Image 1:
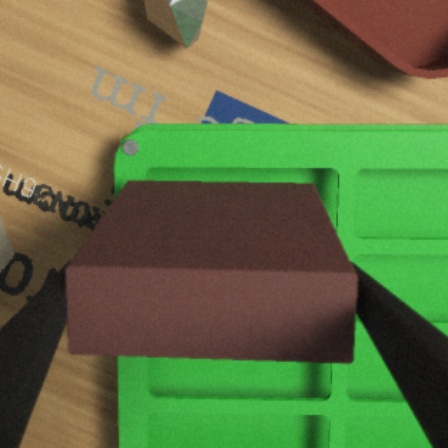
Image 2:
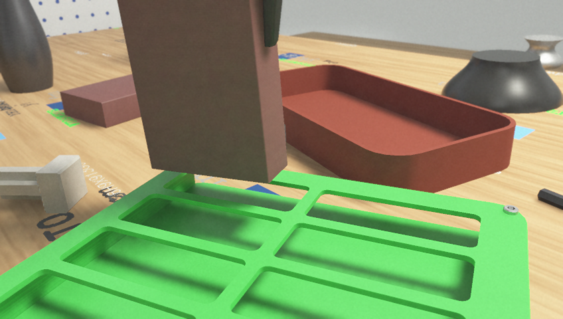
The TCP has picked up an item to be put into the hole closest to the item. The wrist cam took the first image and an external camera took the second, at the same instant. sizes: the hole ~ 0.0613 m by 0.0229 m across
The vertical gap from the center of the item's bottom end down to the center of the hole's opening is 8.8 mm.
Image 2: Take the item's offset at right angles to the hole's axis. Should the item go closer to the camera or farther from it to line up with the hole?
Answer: Closer
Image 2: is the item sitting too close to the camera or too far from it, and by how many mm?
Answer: too far from the camera, 3.4 mm
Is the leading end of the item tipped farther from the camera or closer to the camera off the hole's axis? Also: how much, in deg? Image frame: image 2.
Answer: 1 degree closer
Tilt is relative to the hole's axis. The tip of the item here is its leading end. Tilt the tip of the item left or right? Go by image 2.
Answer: Left
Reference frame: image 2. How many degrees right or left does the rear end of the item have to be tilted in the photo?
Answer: 2° right.
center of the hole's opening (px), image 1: (241, 203)
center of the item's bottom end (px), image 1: (219, 211)
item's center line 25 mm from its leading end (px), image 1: (217, 235)
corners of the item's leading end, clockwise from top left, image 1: (126, 180), (314, 182), (312, 243), (127, 239)
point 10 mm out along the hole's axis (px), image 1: (242, 210)
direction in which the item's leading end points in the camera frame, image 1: [0.07, -0.18, 0.98]
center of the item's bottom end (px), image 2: (218, 166)
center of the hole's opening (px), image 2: (234, 187)
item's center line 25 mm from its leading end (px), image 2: (209, 110)
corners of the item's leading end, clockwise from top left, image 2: (150, 168), (176, 152), (288, 164), (268, 184)
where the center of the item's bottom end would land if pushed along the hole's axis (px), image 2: (220, 185)
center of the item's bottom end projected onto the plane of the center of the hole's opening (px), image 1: (219, 204)
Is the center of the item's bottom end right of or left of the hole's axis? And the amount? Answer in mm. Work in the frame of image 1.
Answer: 7.1 mm left
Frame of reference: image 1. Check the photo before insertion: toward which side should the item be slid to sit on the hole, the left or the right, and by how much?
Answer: The right, 7.1 mm
